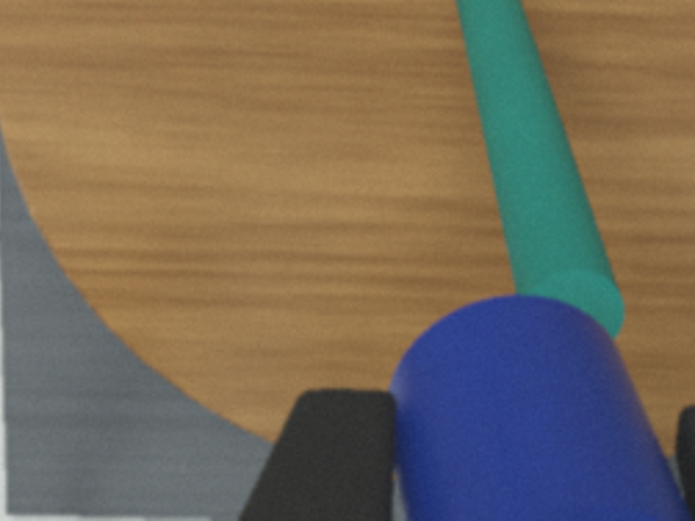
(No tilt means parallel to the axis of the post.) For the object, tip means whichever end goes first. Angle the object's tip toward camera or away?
away

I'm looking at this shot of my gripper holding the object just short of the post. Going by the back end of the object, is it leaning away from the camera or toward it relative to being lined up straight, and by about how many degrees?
Away from the camera, 2°

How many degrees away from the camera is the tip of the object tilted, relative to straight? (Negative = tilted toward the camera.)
-2°

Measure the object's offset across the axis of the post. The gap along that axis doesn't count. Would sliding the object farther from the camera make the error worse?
No

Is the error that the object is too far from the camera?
No

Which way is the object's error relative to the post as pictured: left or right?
Left

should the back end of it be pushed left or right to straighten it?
left

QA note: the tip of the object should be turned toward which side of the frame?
Right

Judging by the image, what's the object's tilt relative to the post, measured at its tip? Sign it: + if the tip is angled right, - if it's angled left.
-5°
